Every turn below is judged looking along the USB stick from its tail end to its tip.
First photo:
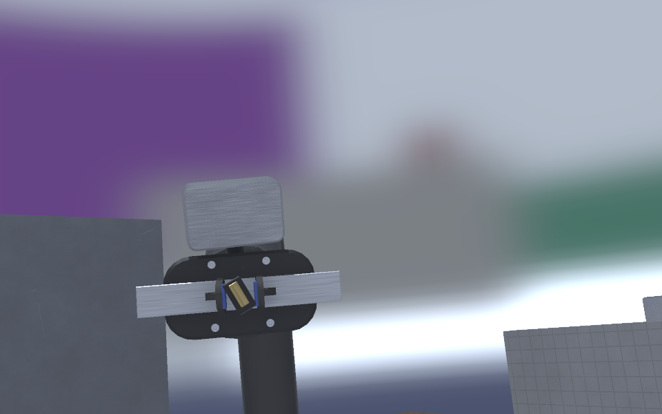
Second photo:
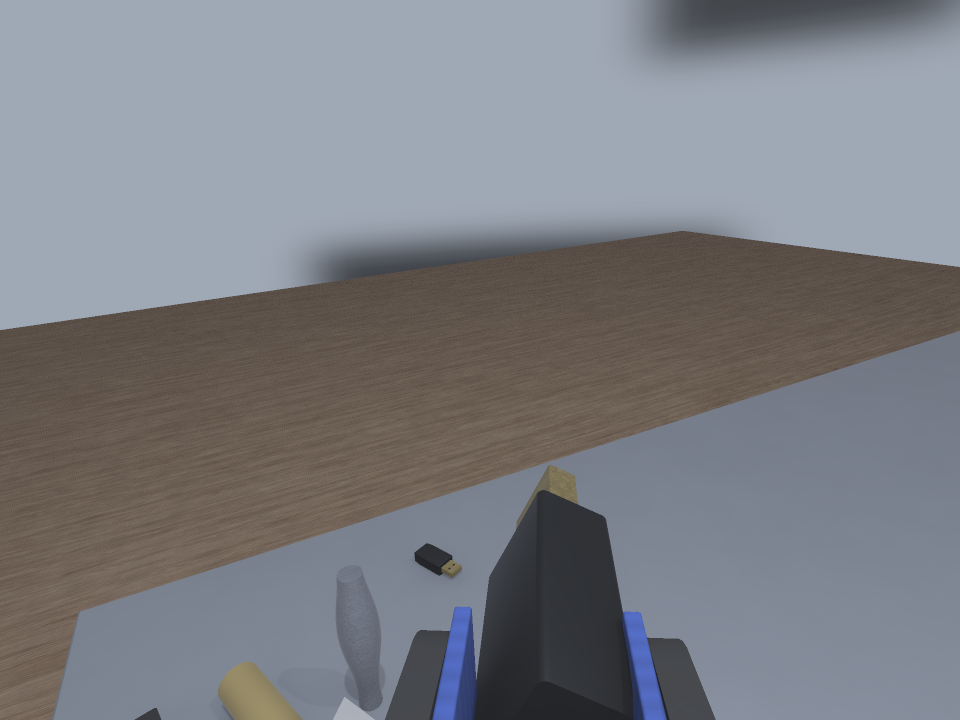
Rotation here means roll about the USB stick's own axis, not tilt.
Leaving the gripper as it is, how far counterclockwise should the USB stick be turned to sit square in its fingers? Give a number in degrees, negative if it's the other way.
27
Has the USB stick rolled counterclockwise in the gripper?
No
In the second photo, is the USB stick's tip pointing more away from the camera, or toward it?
Away
